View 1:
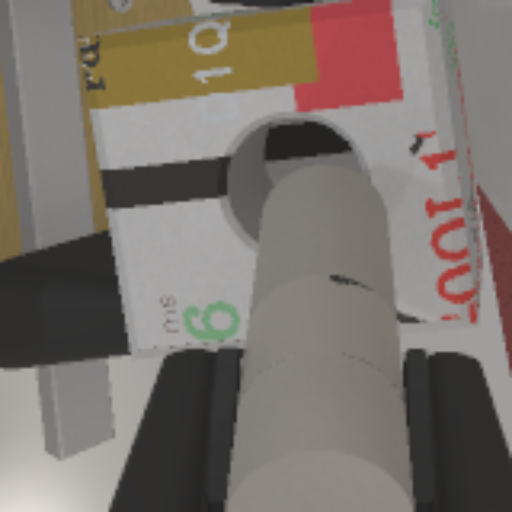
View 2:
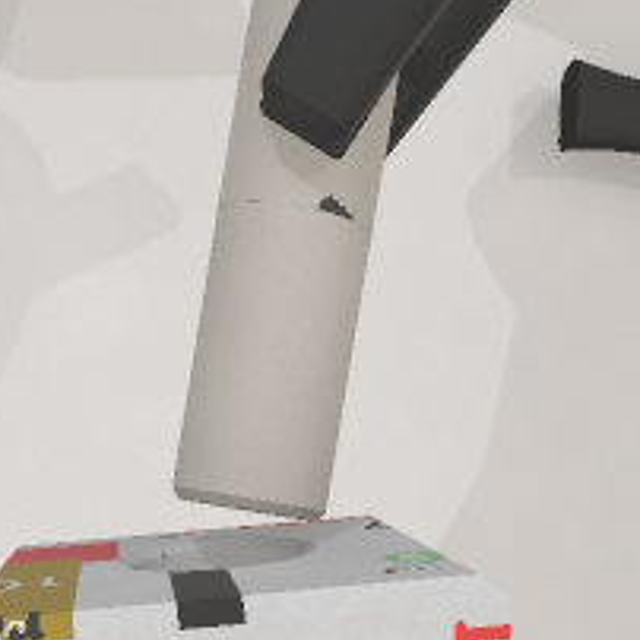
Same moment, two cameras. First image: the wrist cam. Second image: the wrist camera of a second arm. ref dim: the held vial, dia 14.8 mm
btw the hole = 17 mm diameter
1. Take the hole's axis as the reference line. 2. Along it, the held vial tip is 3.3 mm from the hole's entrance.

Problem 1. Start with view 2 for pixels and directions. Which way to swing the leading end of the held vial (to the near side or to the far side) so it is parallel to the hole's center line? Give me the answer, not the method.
Far side

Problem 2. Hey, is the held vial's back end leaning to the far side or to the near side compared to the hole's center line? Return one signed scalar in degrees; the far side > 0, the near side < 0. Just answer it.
7.1

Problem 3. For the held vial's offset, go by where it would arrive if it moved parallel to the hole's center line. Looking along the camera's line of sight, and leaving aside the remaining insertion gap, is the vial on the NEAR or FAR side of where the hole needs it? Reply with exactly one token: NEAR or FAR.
FAR

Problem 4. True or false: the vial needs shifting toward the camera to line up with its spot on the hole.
True

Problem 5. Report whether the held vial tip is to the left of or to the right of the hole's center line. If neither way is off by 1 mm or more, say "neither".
Right

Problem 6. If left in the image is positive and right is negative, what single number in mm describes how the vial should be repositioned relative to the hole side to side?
+3.2 mm

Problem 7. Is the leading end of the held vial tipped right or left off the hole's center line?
Left

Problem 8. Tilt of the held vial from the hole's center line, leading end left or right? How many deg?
13.8 degrees left
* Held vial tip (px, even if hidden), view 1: (324, 219)
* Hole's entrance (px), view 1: (294, 188)
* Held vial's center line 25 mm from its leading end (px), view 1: (322, 329)
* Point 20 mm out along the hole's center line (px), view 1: (261, 225)
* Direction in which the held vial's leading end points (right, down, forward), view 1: [-0.01, -0.38, 0.93]
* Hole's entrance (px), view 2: (216, 553)
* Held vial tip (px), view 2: (247, 510)
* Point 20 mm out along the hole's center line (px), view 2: (199, 334)
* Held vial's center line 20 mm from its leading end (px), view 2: (281, 302)
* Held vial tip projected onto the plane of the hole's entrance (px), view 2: (249, 544)
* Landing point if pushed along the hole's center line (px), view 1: (328, 213)

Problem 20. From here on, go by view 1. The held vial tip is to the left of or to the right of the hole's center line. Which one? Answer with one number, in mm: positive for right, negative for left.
4.2

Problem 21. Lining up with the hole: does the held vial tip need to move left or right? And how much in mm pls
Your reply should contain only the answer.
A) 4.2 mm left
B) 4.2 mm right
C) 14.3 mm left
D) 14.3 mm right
A
